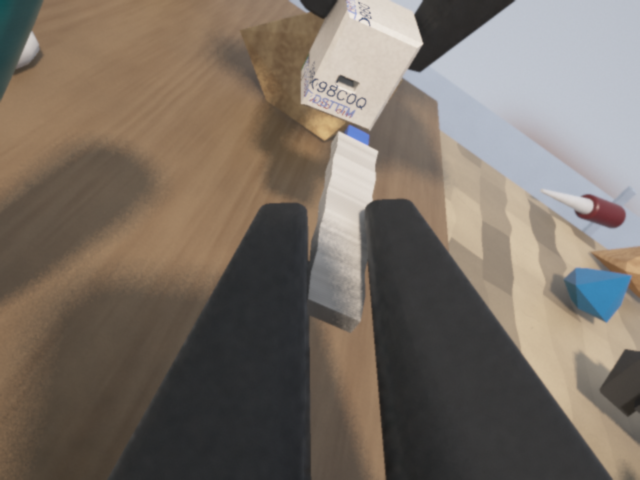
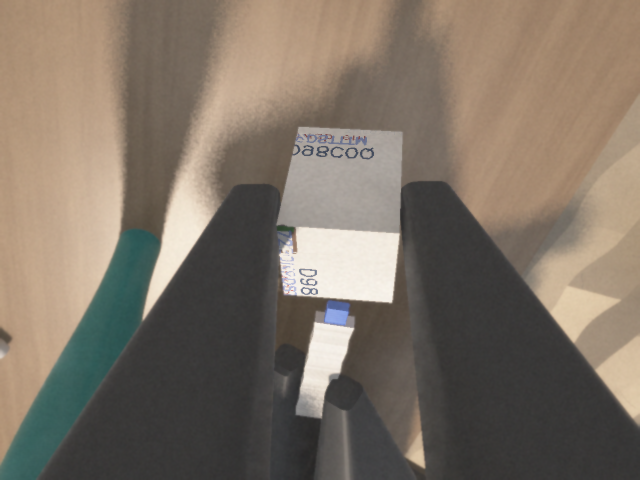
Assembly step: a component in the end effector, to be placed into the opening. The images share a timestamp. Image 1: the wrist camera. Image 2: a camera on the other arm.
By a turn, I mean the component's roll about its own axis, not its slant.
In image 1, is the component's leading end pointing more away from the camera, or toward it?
away

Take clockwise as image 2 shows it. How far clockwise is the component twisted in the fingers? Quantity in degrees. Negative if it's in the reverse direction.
-28

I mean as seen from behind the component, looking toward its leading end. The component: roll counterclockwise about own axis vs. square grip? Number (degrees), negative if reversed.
-28
